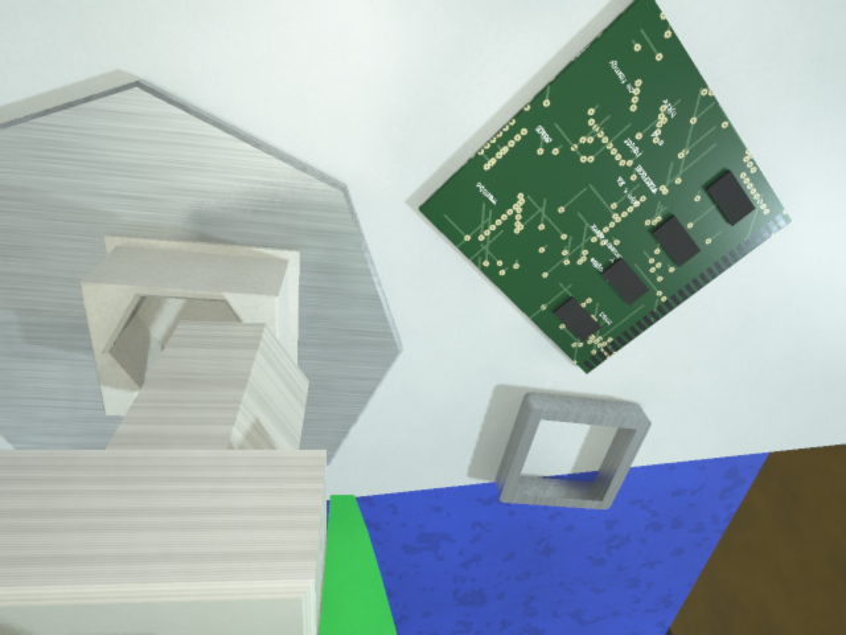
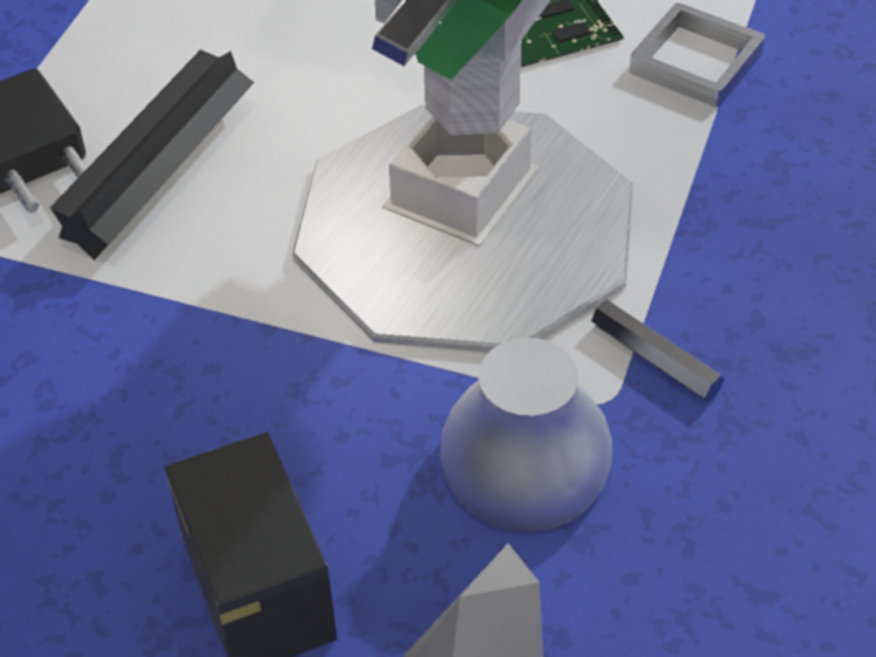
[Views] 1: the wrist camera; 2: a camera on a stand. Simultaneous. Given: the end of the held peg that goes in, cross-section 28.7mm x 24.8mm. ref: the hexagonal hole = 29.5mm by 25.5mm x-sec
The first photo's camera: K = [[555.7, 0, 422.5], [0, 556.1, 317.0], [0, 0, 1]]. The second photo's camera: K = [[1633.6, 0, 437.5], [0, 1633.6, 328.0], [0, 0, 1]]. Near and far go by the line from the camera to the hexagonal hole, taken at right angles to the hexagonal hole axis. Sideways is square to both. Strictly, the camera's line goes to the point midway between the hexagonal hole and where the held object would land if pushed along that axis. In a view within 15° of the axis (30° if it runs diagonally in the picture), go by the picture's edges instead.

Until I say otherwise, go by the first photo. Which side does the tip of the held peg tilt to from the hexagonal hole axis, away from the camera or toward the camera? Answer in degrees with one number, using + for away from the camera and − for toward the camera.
0
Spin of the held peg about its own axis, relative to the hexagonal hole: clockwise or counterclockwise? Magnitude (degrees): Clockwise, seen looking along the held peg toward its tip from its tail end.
3° counterclockwise
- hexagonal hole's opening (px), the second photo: [460, 145]
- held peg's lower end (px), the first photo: [229, 380]
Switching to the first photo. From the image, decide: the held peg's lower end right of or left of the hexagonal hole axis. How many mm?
9 mm right
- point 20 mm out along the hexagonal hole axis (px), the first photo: [152, 428]
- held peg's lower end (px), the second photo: [472, 105]
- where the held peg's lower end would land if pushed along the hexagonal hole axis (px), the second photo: [472, 124]
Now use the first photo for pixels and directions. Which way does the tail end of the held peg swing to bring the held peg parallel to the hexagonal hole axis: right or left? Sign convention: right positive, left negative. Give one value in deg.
0
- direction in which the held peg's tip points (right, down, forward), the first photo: [-0.09, -0.50, 0.86]
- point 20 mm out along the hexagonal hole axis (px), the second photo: [459, 94]
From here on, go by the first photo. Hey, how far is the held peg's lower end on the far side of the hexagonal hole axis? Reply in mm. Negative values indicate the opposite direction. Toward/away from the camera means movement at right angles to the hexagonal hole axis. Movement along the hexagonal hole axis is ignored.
-5
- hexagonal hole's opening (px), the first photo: [187, 359]
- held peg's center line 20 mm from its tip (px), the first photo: [201, 458]
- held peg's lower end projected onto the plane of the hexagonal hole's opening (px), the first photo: [238, 356]
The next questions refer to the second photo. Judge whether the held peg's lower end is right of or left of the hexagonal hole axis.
right
